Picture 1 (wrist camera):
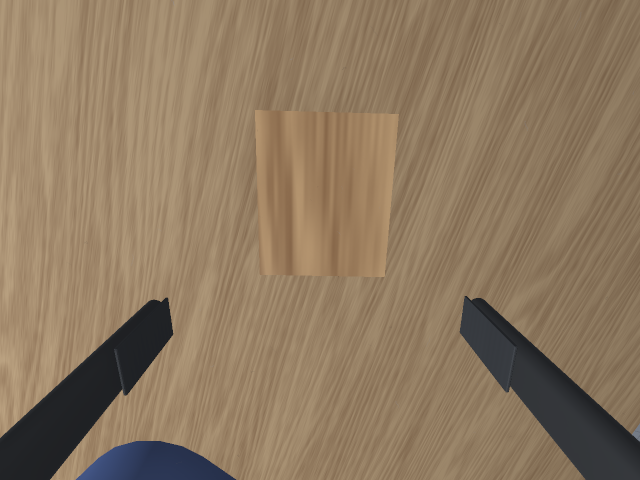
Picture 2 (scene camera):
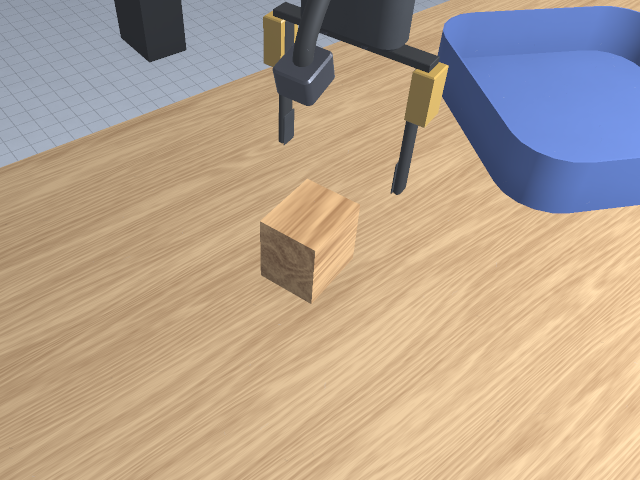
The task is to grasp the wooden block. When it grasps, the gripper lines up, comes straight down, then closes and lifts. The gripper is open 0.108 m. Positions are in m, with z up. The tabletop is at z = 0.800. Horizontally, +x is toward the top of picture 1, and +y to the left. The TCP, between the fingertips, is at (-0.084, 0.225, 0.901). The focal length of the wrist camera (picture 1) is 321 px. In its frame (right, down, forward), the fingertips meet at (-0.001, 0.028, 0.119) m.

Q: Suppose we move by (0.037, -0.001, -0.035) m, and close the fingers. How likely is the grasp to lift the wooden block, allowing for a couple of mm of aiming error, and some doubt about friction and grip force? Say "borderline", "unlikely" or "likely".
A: likely
